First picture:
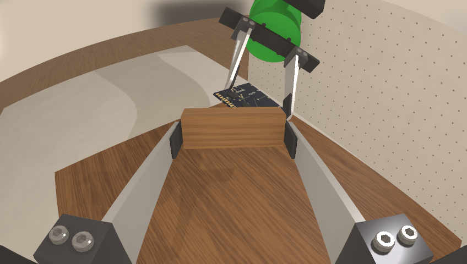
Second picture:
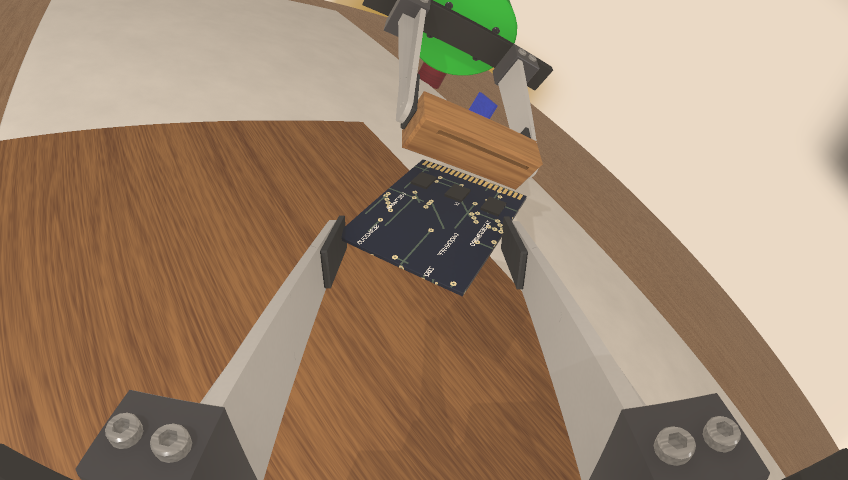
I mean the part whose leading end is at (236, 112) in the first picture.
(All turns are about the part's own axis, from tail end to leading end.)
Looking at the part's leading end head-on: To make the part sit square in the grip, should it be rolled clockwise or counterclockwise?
Clockwise
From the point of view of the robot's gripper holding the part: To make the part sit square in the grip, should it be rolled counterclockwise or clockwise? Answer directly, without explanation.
Counterclockwise
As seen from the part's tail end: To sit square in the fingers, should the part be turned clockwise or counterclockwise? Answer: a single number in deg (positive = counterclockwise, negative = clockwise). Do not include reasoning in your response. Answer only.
3
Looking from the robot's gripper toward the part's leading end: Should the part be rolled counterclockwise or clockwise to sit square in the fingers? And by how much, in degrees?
3° counterclockwise
